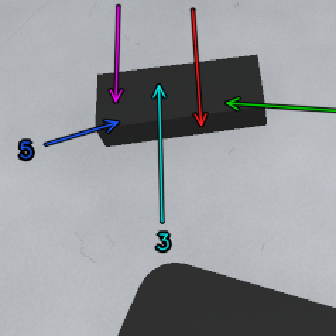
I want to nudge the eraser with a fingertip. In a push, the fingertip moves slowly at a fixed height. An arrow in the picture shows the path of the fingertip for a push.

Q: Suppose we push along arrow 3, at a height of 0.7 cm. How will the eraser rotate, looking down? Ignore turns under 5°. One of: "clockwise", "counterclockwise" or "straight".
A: clockwise
